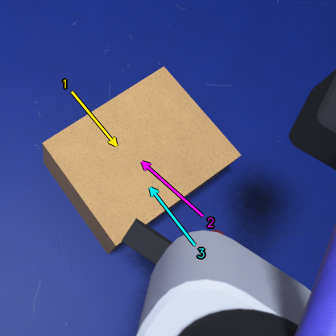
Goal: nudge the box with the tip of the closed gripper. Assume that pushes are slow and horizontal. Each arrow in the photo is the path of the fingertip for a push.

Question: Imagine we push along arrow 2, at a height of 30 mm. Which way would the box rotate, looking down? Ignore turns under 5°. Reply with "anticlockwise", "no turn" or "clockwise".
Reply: no turn
